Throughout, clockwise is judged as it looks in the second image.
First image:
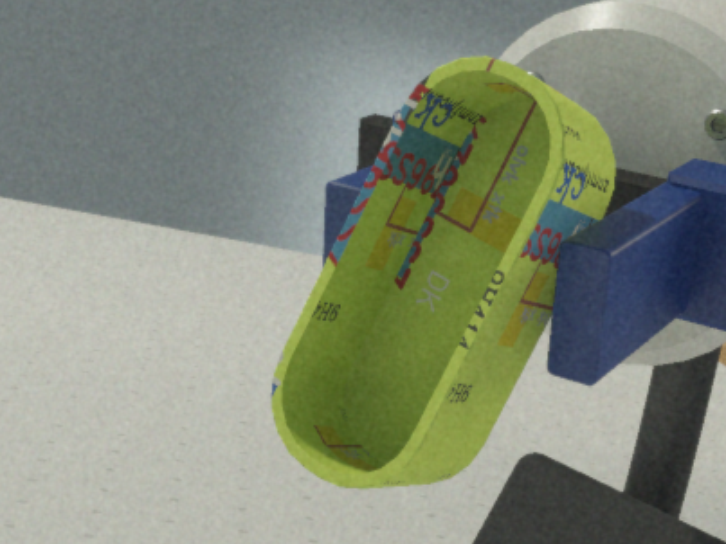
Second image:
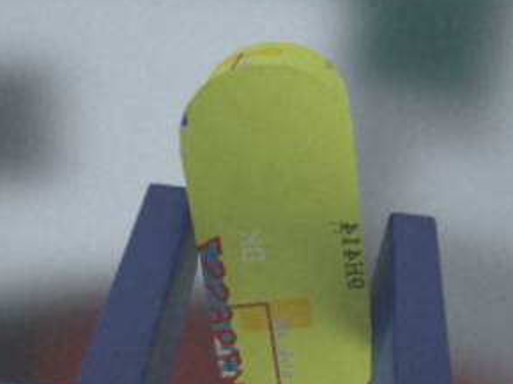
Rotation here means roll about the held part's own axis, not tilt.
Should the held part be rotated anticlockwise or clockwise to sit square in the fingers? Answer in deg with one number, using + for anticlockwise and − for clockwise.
-13
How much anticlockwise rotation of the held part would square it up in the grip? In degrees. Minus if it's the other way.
-13
